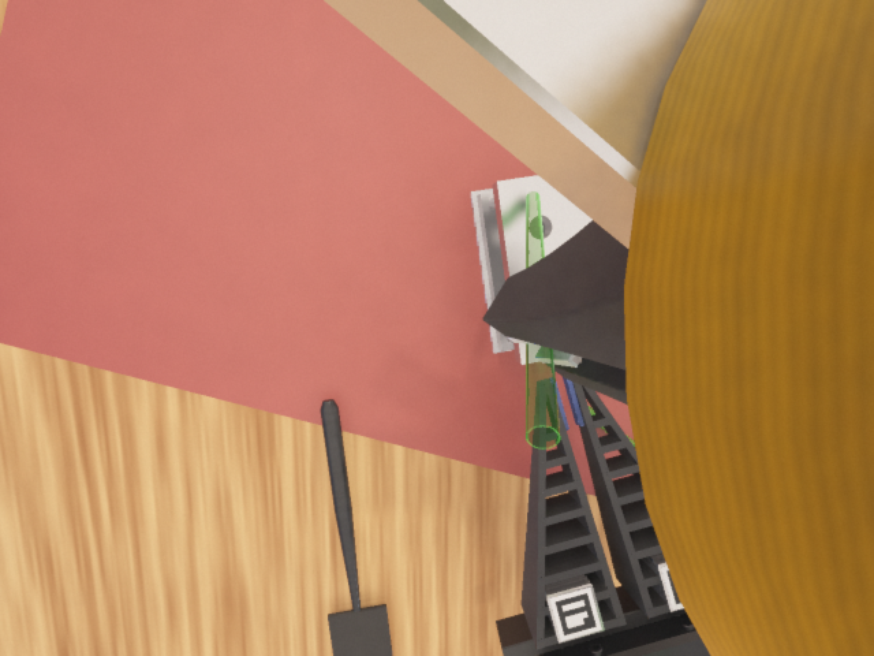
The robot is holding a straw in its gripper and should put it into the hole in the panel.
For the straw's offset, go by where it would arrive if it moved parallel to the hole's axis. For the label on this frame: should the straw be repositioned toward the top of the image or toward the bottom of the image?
Bottom
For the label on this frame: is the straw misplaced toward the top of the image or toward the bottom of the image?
Top
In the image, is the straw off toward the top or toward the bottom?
Top
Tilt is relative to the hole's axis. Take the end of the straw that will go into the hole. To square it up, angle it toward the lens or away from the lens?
Toward the lens
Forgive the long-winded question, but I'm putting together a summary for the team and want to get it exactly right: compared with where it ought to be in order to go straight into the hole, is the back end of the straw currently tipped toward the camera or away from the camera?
Toward
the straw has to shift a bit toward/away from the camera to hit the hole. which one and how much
away, 1.9 mm
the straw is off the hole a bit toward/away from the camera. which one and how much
toward, 1.9 mm
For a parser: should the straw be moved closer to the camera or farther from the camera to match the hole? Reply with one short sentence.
It should be moved farther from the camera.
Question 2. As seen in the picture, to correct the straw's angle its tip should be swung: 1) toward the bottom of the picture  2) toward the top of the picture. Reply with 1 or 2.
1
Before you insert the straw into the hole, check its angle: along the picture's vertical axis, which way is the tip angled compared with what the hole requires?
Up
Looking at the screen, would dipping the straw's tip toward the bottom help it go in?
Yes
